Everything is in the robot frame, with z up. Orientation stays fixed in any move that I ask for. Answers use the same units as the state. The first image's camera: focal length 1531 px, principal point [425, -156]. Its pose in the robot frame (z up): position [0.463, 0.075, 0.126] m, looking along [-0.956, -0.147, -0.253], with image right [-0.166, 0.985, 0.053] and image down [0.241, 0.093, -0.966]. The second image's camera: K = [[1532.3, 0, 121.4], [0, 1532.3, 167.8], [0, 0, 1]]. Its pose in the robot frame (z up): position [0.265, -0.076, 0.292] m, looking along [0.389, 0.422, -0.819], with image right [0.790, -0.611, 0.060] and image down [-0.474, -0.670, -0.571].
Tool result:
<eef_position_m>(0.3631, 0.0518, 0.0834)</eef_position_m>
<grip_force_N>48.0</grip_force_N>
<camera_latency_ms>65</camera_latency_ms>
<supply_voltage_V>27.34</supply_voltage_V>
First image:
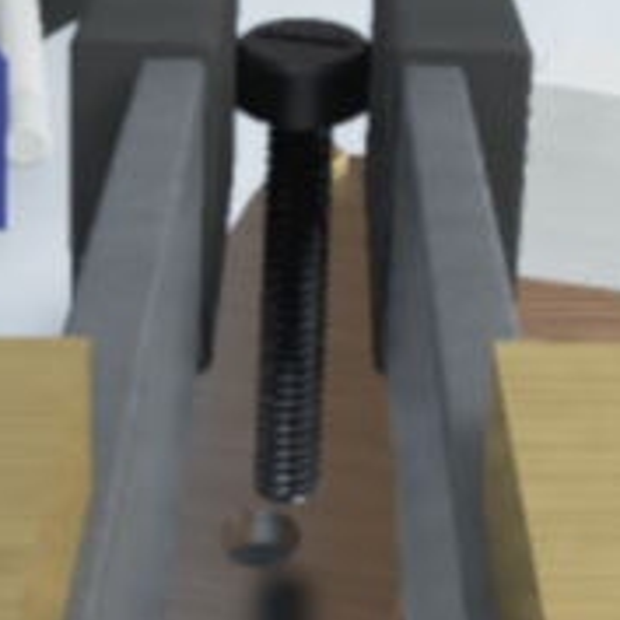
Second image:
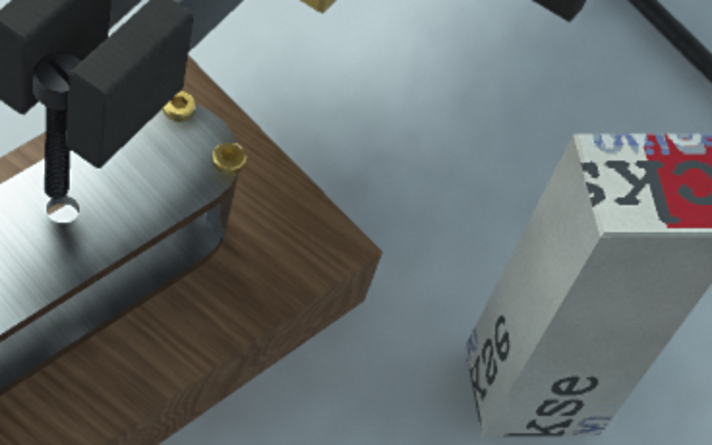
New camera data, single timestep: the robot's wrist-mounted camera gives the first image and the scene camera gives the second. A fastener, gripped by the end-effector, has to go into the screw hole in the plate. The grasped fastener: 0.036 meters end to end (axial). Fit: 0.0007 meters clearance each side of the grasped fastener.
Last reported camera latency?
65 ms
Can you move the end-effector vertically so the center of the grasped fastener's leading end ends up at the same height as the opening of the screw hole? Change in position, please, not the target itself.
(0.0000, 0.0000, -0.0047)
